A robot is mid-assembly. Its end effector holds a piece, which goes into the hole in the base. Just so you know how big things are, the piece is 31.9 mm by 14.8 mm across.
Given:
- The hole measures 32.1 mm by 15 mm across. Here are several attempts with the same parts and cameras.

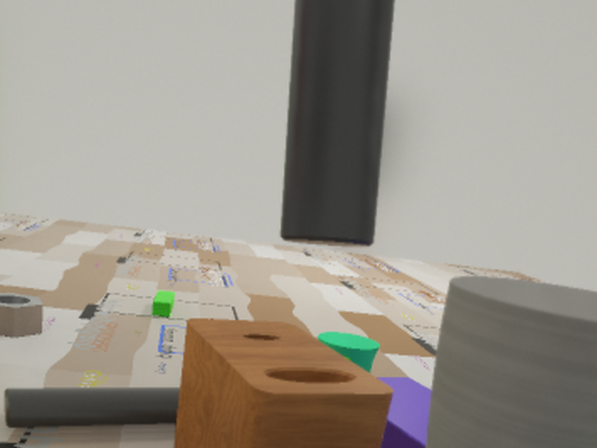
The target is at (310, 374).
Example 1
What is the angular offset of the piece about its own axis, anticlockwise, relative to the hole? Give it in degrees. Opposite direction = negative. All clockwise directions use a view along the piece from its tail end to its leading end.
0

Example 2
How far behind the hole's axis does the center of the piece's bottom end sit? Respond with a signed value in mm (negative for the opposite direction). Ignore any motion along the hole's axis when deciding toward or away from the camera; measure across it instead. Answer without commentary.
-1.2

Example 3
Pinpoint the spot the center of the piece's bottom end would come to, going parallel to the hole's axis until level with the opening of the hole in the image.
(304, 374)

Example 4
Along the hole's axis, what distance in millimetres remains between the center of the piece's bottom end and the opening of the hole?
43.4 mm

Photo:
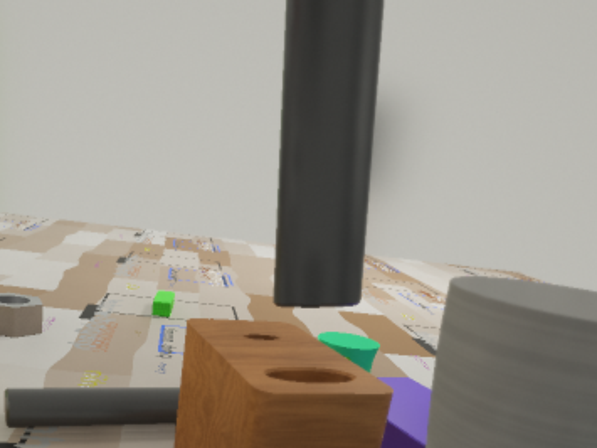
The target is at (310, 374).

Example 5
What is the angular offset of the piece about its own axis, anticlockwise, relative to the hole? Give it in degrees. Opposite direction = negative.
+3

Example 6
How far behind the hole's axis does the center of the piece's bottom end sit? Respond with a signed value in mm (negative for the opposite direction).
+2.2

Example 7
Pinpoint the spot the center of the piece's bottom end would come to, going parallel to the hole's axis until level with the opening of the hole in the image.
(305, 372)

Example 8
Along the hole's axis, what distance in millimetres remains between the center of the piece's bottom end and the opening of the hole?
23.1 mm

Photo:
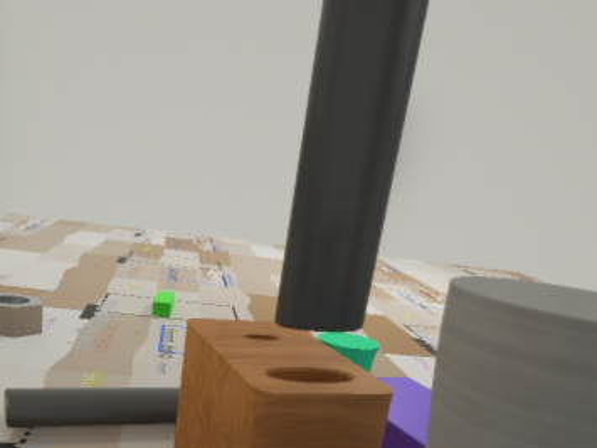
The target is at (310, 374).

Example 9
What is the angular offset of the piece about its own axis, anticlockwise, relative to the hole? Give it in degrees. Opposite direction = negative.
0

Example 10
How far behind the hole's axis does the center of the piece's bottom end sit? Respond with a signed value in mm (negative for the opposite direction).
0.0

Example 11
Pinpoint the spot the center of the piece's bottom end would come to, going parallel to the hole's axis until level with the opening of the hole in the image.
(310, 374)

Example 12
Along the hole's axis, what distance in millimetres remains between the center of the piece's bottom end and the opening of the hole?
16.6 mm

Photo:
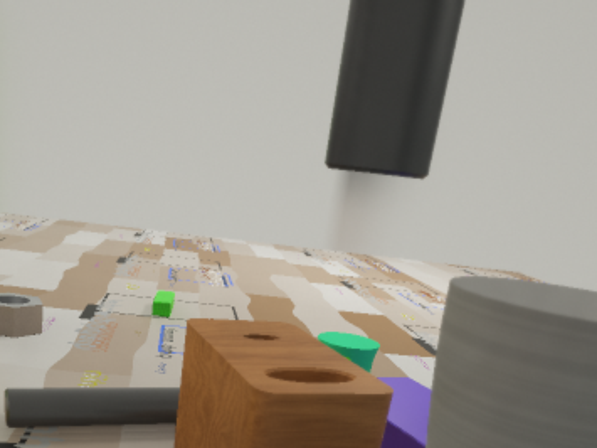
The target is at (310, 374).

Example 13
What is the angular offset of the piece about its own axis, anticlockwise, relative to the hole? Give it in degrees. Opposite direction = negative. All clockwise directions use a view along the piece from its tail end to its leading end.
0

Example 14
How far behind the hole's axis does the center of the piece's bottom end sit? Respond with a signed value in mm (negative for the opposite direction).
-15.6

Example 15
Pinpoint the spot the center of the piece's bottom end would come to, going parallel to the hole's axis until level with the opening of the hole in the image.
(334, 393)

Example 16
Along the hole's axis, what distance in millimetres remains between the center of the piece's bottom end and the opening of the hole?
65.1 mm

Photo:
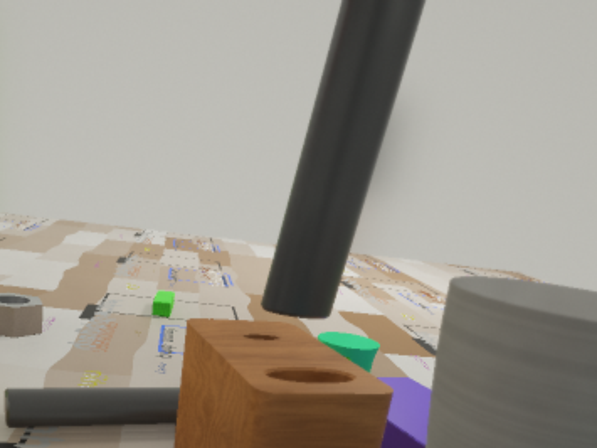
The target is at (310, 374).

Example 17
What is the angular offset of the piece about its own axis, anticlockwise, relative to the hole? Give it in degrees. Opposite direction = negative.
+23

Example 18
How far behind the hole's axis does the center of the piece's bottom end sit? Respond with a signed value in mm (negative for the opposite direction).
+2.6

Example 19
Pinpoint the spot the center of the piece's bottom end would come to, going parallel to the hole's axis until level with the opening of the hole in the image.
(286, 368)

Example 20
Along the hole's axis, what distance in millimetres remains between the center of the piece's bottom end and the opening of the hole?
19.4 mm

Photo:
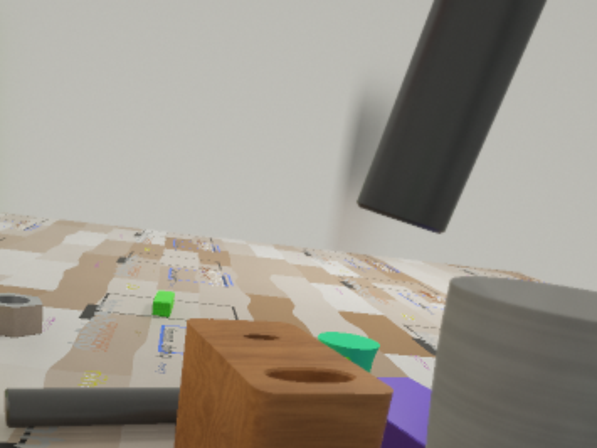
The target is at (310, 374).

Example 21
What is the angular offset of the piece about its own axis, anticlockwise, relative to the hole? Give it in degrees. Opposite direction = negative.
-3

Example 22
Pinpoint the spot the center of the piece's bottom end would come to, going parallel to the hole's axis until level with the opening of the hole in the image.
(366, 382)

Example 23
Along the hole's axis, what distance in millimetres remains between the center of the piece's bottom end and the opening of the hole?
52.9 mm
